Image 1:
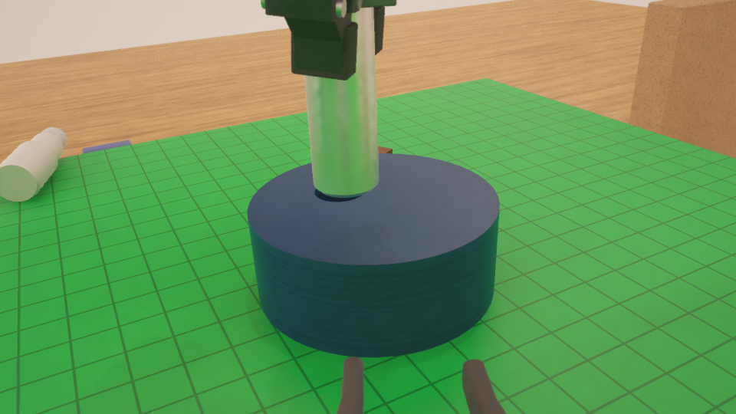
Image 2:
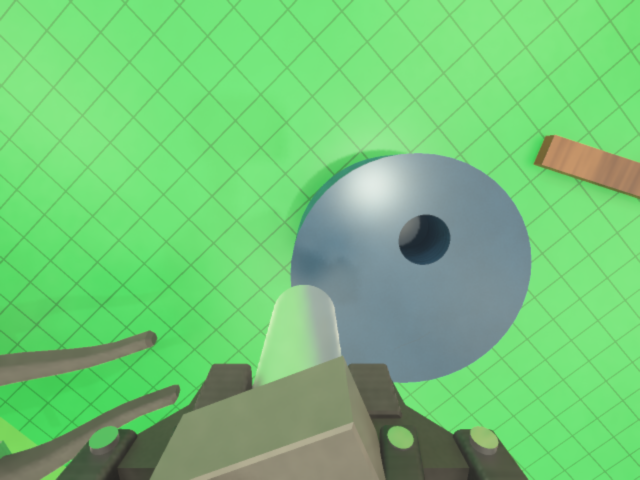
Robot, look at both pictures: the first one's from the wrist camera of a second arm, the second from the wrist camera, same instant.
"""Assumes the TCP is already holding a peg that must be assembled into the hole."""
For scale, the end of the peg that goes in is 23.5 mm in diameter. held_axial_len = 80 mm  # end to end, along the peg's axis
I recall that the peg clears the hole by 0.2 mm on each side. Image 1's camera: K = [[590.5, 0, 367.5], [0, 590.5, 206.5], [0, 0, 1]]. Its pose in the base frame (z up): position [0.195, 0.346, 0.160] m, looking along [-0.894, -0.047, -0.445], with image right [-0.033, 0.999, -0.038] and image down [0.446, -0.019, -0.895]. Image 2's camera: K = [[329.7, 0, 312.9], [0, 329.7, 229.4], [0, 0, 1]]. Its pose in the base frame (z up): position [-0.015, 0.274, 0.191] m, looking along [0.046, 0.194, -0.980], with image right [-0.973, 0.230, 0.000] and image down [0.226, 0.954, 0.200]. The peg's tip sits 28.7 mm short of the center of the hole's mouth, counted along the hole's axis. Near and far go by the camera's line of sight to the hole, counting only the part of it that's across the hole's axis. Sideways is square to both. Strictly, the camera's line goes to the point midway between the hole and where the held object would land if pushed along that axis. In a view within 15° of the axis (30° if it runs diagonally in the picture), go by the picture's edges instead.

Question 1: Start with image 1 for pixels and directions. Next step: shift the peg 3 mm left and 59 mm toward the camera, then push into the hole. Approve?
Not yet. That move goes the wrong way. Shift the peg 3 mm left and 59 mm away from the camera. Then guide it straight in.
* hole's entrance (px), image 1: (339, 190)
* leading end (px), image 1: (346, 185)
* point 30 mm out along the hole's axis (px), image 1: (335, 130)
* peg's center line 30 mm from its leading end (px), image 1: (341, 104)
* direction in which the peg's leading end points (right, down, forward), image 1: [0.04, 0.89, 0.44]
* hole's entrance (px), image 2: (424, 240)
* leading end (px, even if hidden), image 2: (304, 311)
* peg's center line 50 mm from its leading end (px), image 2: (298, 404)
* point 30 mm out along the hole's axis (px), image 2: (451, 258)
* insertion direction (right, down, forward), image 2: [0.00, -0.20, 0.98]
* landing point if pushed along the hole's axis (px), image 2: (306, 284)
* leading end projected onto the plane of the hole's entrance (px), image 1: (350, 254)
